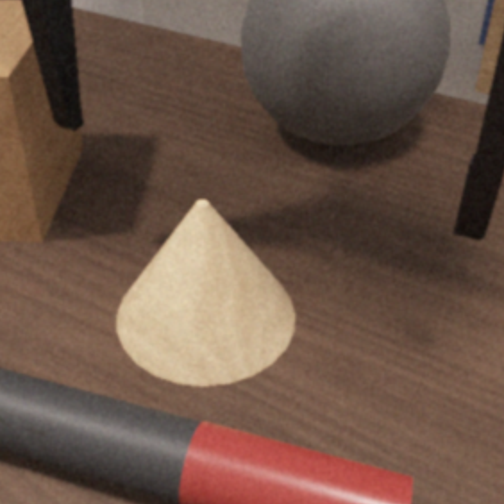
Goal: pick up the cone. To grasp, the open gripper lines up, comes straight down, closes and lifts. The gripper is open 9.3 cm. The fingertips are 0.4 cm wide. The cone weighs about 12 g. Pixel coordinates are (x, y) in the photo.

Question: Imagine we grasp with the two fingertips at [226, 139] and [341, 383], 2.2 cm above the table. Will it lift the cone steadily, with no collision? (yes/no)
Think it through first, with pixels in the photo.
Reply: Way in: clear.
Between the pads: nothing. They close 0.6 cm to the side of it.
Answer: no
